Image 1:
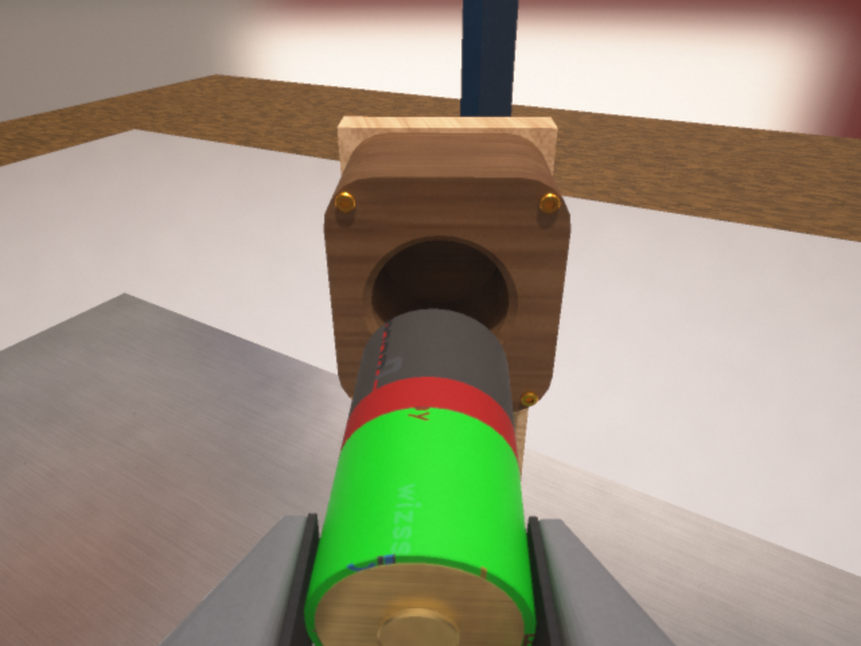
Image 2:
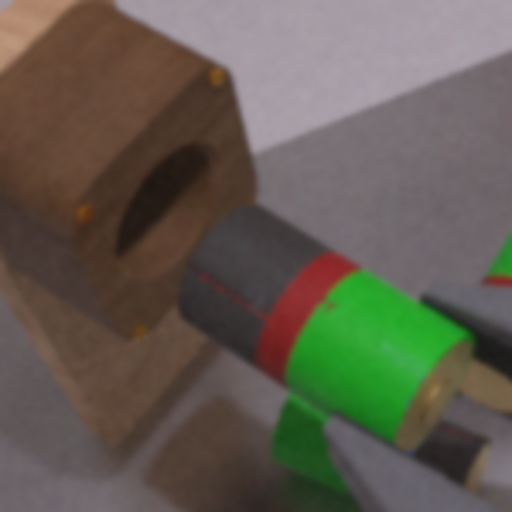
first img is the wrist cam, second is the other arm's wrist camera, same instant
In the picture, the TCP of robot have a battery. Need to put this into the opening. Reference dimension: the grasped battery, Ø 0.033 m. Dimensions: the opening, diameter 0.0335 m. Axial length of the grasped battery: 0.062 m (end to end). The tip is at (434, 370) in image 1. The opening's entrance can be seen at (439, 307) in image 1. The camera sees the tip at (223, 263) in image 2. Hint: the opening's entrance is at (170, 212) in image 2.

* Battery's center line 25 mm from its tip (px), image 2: (306, 316)
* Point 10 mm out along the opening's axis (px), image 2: (202, 232)
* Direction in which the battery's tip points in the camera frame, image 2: [-0.81, -0.49, 0.32]
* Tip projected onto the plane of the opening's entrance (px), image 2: (173, 232)
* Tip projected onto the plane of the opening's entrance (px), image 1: (435, 333)
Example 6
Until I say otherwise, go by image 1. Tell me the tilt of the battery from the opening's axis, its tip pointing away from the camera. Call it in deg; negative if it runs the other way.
-1
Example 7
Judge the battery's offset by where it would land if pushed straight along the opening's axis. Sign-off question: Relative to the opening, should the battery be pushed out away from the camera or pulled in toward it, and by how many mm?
In toward the camera, 7.4 mm
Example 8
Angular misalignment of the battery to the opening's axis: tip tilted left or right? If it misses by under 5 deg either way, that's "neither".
neither
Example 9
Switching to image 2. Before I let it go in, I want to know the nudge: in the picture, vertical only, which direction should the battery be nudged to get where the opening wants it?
Up
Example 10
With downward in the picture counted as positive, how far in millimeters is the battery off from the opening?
+3.7 mm
